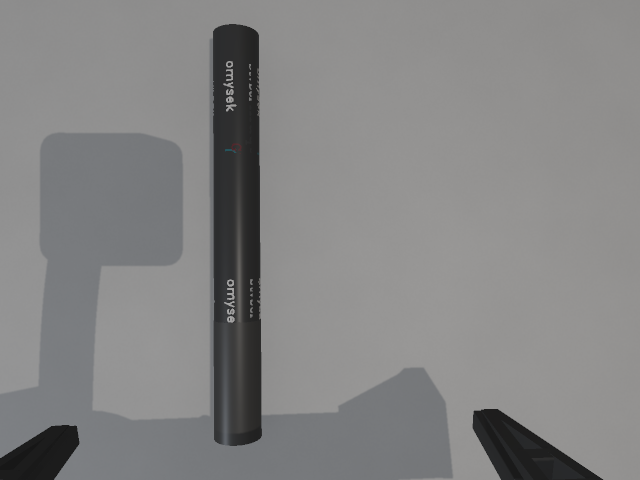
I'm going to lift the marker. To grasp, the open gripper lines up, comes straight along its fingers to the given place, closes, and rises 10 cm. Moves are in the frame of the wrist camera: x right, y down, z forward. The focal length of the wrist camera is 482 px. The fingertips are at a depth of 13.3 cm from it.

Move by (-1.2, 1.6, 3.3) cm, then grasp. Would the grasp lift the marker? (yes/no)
yes
